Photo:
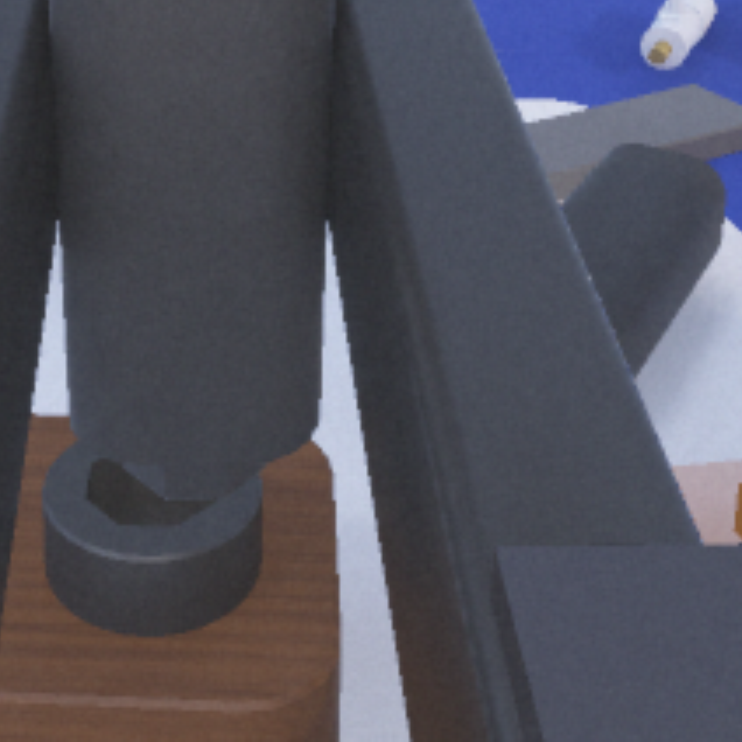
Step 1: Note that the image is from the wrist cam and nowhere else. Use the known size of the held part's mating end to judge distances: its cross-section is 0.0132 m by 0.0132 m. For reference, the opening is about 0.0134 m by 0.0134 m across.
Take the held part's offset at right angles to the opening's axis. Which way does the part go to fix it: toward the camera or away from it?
Away from the camera, 14 mm.

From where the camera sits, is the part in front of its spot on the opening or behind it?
in front

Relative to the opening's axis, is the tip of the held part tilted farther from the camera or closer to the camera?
Farther

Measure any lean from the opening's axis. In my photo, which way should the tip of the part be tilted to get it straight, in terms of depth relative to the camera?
Toward the camera

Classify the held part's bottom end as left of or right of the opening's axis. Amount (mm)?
Right, 4 mm

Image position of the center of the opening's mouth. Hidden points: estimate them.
[152, 482]

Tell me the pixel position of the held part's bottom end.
[195, 448]

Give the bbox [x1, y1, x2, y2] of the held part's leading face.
[126, 401, 264, 500]

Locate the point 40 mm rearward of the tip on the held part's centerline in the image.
[191, 63]

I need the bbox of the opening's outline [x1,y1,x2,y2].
[85, 442, 218, 526]

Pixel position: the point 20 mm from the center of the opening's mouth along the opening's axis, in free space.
[150, 310]

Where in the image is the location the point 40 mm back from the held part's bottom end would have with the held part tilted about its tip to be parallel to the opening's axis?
[192, 39]

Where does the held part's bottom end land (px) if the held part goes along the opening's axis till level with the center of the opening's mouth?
[195, 574]

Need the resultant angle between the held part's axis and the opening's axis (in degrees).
7°
